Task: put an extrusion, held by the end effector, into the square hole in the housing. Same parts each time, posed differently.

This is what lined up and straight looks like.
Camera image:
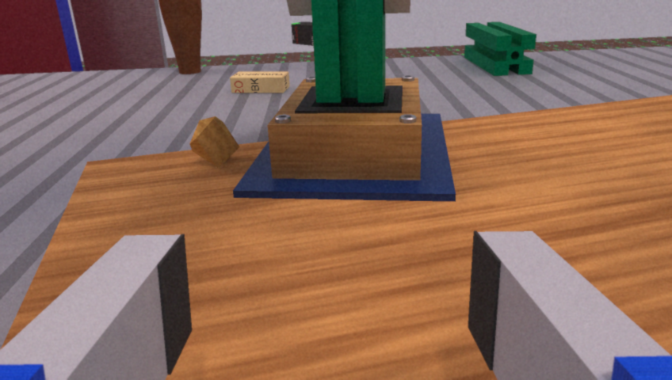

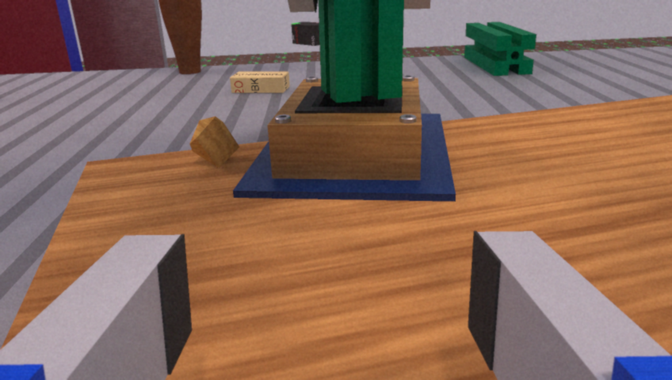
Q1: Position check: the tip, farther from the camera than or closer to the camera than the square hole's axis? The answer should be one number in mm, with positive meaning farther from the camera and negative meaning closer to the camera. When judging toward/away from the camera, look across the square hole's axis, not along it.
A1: -6

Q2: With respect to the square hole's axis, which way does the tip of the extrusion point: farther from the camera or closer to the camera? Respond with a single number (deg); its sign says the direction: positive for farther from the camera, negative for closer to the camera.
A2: -1.5

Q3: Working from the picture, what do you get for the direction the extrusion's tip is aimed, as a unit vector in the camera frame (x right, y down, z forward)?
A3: [0.02, 0.93, 0.38]

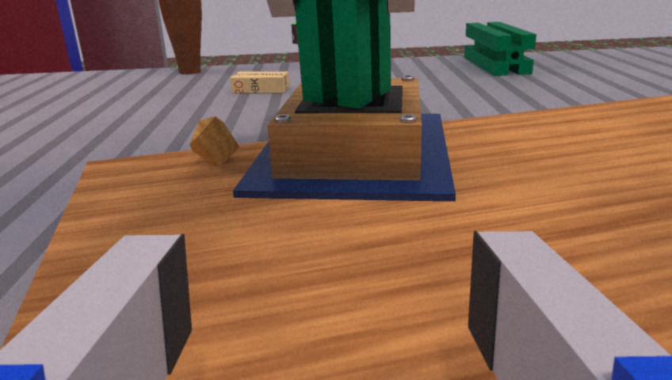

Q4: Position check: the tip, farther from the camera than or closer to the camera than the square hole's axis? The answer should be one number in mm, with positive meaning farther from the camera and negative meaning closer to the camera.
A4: -5

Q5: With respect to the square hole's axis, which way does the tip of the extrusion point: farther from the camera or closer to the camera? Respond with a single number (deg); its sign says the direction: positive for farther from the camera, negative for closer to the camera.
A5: 3.2

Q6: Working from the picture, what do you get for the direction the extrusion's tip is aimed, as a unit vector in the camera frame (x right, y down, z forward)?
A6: [0.06, 0.89, 0.45]

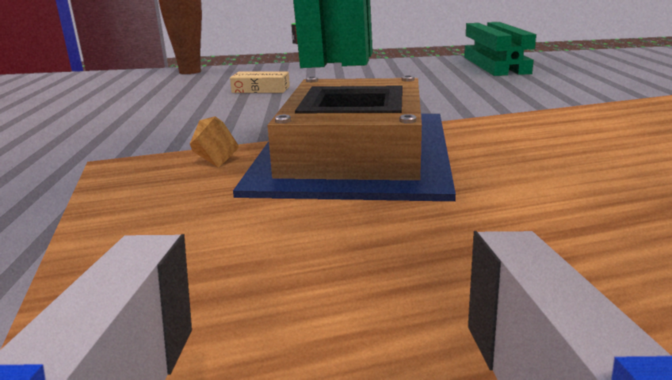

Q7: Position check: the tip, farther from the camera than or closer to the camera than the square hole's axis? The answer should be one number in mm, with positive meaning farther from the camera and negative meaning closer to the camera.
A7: 3

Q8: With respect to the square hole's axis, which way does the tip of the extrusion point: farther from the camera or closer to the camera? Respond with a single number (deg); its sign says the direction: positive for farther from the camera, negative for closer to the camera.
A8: 0.4

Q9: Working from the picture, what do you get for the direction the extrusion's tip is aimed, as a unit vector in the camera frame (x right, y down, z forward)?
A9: [0.08, 0.91, 0.41]

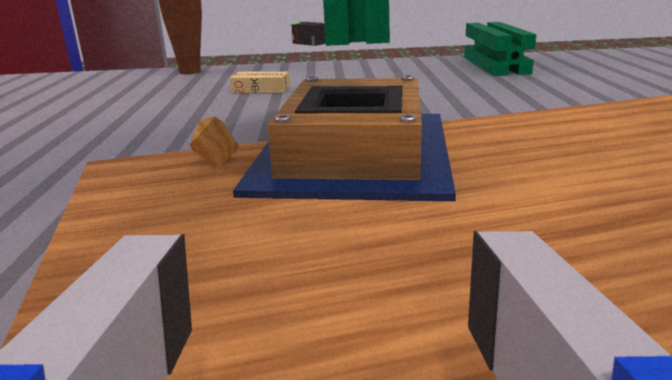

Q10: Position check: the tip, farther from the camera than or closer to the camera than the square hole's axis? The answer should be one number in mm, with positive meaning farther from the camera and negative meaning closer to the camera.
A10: 21

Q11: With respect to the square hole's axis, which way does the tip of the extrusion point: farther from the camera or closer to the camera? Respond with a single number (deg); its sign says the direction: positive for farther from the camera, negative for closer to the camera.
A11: -1.9

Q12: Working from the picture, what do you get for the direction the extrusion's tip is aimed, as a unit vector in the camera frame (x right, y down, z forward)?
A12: [0.05, 0.93, 0.37]

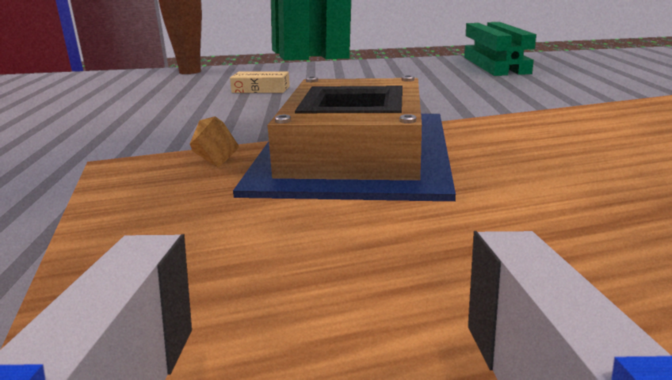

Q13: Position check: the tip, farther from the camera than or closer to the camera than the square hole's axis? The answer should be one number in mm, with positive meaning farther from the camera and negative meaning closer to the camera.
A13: 4

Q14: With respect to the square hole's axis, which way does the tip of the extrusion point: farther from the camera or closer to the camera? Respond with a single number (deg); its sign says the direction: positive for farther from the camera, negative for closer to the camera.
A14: -0.7

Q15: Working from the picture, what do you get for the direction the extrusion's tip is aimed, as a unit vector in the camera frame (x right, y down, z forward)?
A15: [-0.02, 0.92, 0.39]
